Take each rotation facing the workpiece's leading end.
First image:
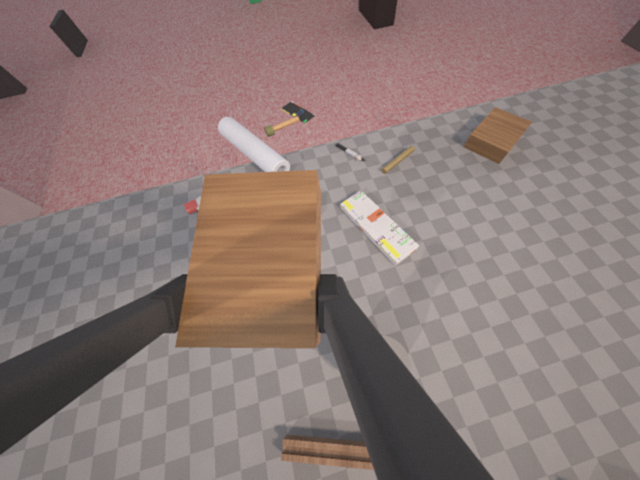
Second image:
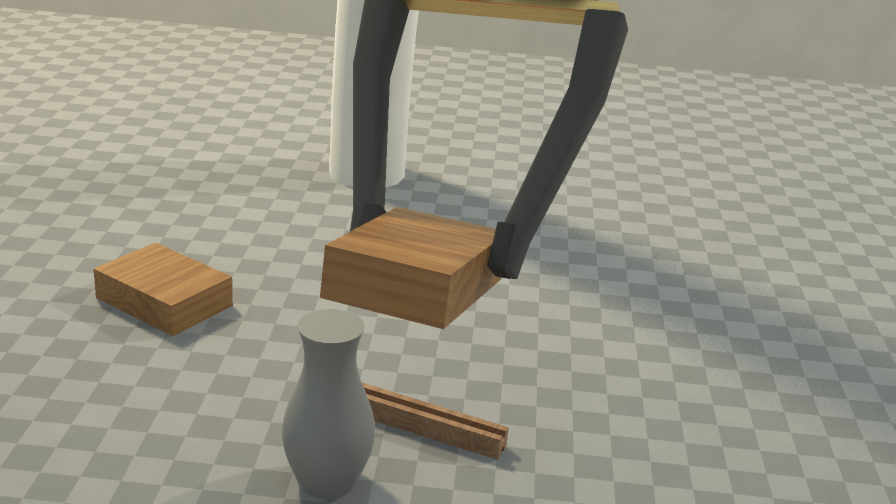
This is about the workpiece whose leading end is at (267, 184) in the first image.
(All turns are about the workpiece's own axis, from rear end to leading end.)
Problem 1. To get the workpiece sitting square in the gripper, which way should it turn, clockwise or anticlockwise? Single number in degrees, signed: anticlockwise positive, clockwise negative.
4
